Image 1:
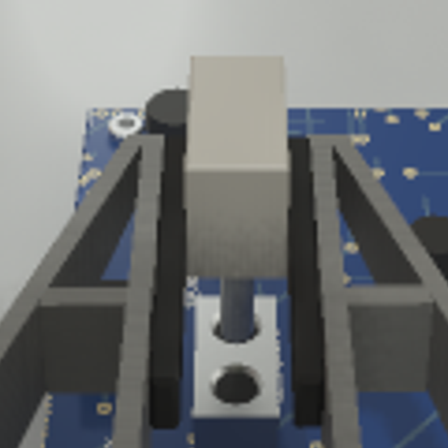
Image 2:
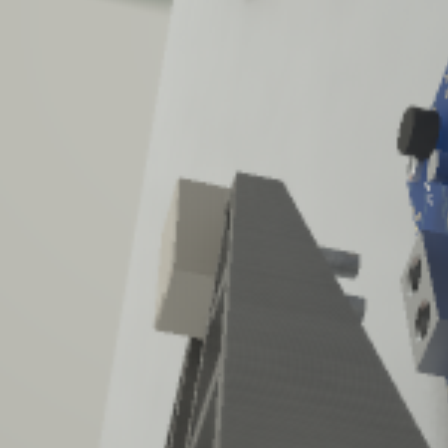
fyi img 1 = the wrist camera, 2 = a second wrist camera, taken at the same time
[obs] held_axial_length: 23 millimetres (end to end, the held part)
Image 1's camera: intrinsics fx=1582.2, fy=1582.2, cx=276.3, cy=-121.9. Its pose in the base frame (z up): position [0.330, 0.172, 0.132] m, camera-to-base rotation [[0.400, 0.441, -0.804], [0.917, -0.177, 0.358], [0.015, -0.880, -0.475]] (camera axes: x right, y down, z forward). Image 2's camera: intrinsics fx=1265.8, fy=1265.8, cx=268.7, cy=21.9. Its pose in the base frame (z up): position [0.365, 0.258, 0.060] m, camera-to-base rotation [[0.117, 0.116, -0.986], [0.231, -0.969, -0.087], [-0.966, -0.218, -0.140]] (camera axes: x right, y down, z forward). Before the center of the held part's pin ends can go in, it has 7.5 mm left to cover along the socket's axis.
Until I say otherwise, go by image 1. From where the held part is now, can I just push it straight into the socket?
Yes. It's lined up and straight, so guide it straight in.
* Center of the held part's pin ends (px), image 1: [236, 301]
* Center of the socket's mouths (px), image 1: [236, 353]
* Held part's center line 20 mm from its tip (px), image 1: [237, 137]
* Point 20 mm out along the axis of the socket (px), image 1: [236, 198]
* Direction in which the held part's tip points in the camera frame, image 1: [-0.01, 0.88, 0.48]
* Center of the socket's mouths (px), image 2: [418, 297]
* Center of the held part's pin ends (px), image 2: [358, 288]
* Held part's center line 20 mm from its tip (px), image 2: [194, 256]
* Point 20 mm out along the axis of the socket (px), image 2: [256, 266]
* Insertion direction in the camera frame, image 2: [0.97, 0.22, 0.14]
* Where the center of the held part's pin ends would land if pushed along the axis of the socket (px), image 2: [418, 300]
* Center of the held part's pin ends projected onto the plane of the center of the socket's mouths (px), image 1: [236, 357]
